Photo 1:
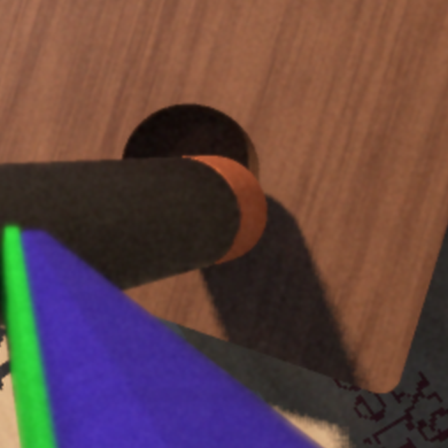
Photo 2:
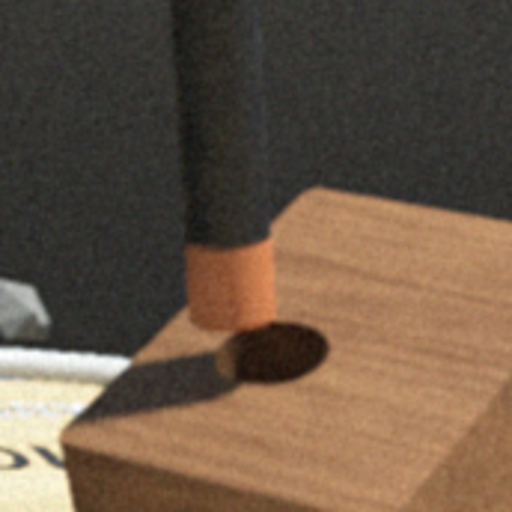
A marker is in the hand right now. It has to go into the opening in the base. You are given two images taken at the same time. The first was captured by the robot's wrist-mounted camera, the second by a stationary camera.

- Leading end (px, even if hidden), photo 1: [215, 208]
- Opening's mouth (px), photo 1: [189, 170]
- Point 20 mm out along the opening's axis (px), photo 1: [194, 173]
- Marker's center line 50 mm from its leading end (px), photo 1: [80, 229]
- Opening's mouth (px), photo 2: [271, 353]
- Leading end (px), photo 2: [232, 323]
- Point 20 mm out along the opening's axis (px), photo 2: [257, 254]
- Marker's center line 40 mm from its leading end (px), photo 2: [218, 92]
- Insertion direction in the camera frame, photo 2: [0.16, 0.88, 0.44]
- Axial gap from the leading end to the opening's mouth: 8.1 mm
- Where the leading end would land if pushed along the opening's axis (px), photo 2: [238, 362]
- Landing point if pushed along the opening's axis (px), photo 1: [212, 205]
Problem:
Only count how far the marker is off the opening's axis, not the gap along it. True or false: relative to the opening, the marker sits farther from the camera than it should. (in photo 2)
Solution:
False
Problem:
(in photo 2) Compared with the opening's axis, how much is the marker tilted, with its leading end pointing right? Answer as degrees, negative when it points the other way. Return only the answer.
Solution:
-5
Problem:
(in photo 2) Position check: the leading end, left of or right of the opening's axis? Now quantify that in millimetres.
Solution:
Left, 5.9 mm
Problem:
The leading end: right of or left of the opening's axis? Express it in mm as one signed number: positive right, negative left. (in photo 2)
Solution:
-5.9
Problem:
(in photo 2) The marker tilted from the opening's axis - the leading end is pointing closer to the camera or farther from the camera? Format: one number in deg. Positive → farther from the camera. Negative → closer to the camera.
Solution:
-18
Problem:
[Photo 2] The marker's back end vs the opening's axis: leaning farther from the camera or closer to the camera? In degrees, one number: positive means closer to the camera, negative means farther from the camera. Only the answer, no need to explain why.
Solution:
-18
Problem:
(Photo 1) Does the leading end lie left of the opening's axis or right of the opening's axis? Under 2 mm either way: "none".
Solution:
Right
